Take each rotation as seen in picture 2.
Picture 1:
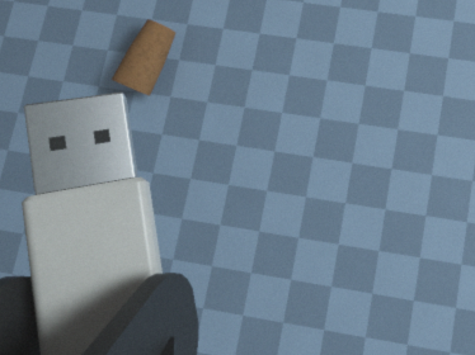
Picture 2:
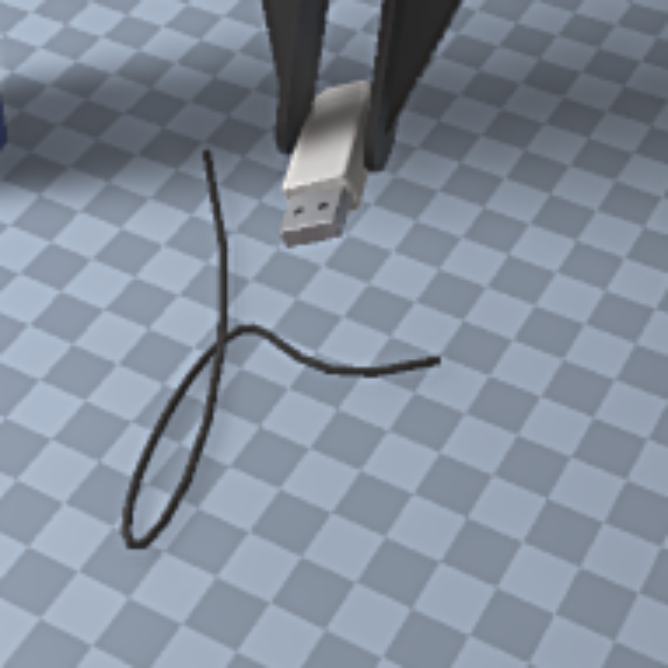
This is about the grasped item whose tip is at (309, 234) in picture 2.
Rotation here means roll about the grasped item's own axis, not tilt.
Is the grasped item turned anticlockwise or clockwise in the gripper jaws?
anticlockwise
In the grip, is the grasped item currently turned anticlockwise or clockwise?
anticlockwise
